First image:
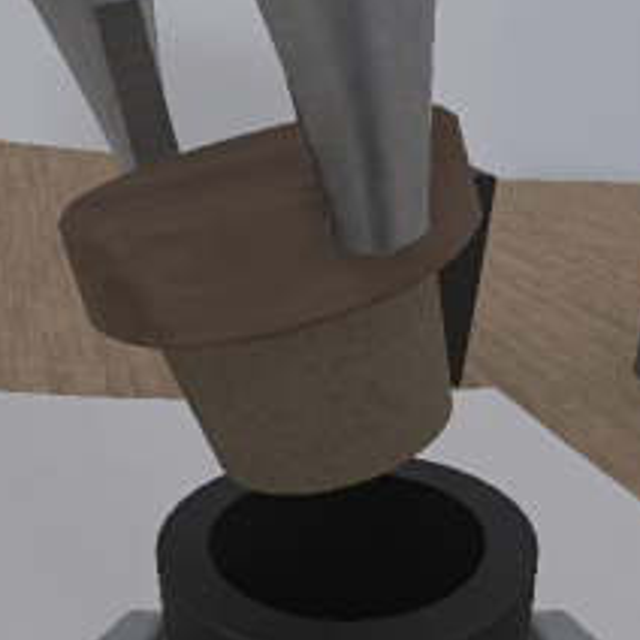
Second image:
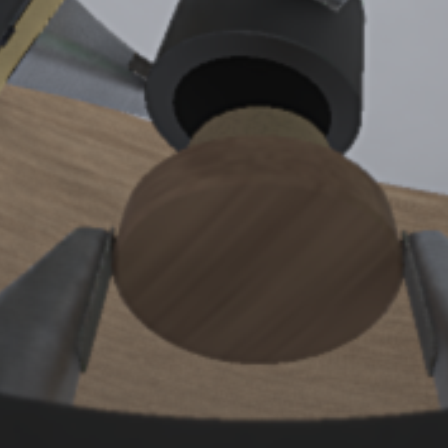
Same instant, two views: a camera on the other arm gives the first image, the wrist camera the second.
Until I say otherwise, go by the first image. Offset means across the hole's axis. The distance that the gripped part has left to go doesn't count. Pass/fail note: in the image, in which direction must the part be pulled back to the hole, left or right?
Right
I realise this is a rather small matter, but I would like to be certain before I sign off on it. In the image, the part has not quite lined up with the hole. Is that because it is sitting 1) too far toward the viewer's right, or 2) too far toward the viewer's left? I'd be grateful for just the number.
2
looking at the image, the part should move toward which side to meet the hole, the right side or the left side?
the right side
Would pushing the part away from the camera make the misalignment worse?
Yes
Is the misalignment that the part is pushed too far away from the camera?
Yes
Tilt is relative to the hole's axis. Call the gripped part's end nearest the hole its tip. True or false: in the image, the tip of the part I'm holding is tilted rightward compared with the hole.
True
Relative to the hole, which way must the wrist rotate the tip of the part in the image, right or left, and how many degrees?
Left, 15 degrees
